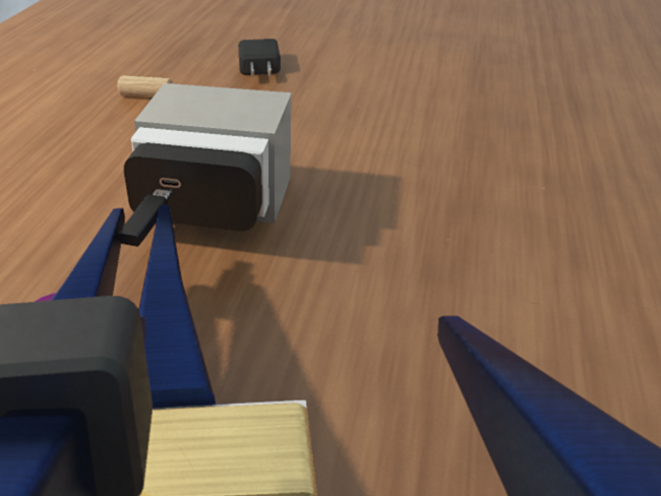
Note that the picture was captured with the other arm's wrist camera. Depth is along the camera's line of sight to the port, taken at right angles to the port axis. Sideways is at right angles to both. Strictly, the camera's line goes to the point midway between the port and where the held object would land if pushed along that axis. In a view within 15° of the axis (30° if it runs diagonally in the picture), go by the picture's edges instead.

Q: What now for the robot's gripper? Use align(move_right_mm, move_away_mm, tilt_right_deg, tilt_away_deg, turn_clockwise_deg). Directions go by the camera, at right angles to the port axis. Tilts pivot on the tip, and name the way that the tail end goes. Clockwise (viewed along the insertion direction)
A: align(0.2, -0.1, 4, -4, 2)

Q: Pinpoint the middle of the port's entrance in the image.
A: (170, 182)

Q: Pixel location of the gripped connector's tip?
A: (164, 192)

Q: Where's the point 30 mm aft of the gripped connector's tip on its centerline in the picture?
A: (135, 230)

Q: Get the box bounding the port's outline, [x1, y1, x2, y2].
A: [161, 179, 178, 186]

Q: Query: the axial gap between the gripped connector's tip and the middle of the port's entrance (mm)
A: 8 mm

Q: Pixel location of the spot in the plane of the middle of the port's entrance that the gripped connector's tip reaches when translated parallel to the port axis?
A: (169, 182)

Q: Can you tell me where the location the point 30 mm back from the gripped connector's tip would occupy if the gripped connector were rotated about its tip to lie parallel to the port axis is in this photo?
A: (140, 230)
